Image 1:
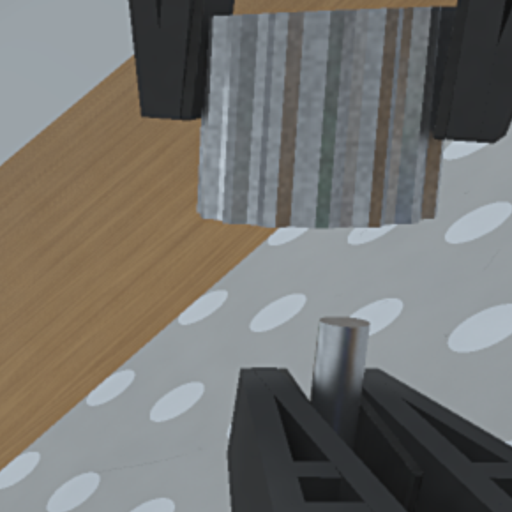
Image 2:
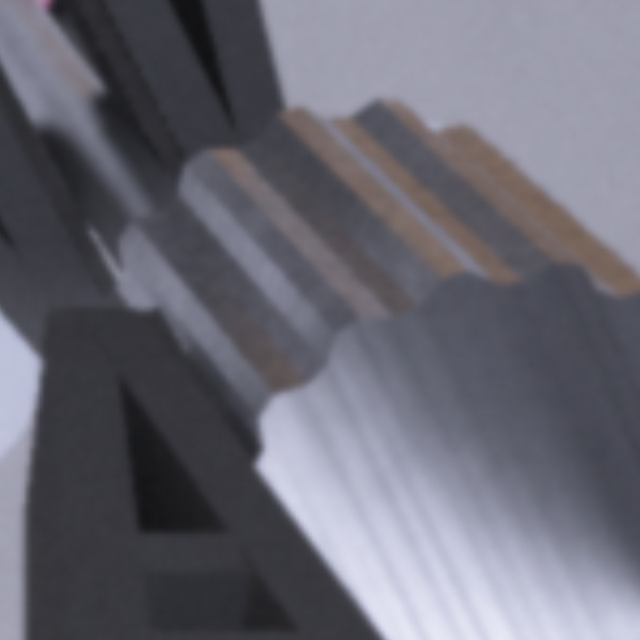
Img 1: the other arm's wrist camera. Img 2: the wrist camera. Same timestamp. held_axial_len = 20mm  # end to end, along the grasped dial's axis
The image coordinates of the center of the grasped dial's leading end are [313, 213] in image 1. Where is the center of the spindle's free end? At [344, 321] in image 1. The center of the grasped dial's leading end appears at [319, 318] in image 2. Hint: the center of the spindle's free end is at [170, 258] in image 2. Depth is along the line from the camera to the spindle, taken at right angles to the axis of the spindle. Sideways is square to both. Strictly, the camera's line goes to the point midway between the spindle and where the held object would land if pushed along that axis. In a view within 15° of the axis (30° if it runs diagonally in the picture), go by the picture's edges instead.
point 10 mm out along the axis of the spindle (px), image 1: [356, 225]
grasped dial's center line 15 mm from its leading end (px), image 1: [324, 60]
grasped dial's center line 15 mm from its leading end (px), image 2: [440, 455]
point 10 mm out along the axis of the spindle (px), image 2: [226, 338]
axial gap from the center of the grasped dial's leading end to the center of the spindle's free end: 11.2 mm
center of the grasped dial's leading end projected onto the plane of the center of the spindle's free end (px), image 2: [249, 230]
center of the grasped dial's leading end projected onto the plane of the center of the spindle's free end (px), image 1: [301, 320]

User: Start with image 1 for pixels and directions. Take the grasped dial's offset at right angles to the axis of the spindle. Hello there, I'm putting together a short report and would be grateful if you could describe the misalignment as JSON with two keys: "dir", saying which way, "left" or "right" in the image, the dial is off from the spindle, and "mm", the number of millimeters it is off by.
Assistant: {"dir": "left", "mm": 4.2}

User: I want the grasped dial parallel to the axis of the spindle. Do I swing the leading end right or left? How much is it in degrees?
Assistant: left, 2°

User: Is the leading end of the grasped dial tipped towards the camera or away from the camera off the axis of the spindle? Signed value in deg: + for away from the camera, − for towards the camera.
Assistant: 0

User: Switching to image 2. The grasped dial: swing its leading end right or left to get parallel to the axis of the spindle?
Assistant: right

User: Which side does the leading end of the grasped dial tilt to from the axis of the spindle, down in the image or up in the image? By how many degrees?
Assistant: 0°

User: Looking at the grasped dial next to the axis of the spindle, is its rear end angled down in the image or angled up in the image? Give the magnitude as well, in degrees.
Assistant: 0°
